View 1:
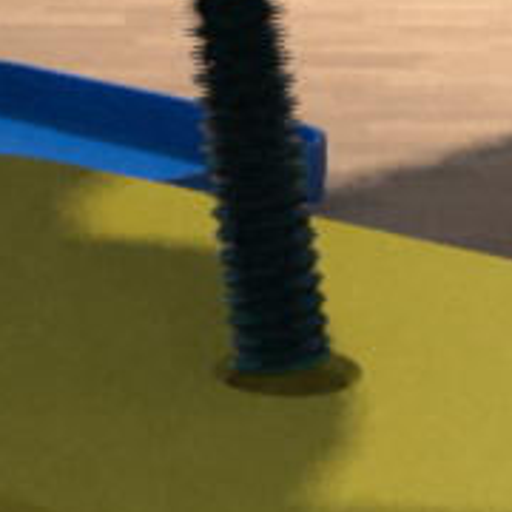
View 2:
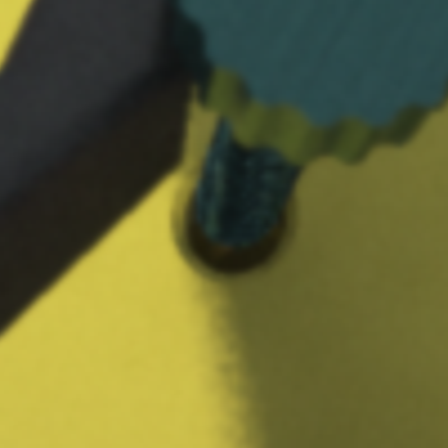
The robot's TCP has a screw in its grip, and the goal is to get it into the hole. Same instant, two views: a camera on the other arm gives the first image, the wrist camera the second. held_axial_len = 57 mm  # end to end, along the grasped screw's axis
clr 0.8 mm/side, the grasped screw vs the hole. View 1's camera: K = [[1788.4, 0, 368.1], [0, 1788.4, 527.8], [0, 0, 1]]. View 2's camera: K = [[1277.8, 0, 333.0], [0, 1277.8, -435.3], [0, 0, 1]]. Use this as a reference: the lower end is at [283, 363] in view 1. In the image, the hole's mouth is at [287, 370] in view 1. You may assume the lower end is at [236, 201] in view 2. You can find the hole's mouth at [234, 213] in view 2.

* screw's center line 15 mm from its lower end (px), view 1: [256, 167]
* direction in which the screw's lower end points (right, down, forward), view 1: [0.12, 0.94, 0.33]
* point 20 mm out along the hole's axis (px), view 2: [219, 128]
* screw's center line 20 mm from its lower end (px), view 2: [263, 137]
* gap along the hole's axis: 0.8 mm
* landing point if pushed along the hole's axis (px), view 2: [237, 204]
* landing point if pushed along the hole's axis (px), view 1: [283, 373]
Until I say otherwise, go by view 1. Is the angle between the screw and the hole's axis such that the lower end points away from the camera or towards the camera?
towards
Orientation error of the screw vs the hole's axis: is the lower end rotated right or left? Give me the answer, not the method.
right
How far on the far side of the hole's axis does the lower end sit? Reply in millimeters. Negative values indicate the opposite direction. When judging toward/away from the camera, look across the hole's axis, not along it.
-0.7
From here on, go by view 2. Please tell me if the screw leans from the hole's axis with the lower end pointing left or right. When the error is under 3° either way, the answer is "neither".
left
